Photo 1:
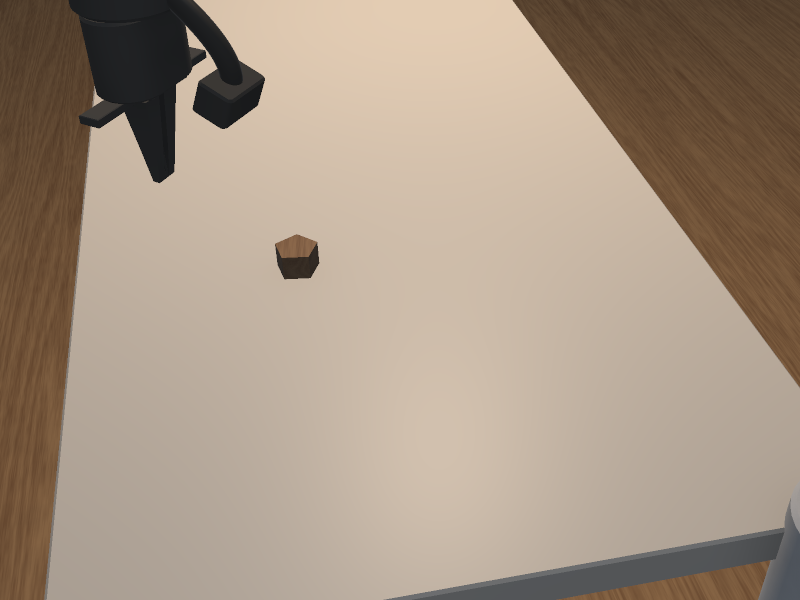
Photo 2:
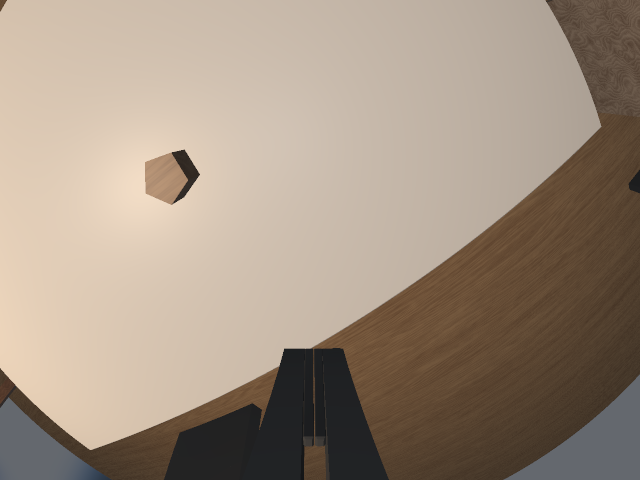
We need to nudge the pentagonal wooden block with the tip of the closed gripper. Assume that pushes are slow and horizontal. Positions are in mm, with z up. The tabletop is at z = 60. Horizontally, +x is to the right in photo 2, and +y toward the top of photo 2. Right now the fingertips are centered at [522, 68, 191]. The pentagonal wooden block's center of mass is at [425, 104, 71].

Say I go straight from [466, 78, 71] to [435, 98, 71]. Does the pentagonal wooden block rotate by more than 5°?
No
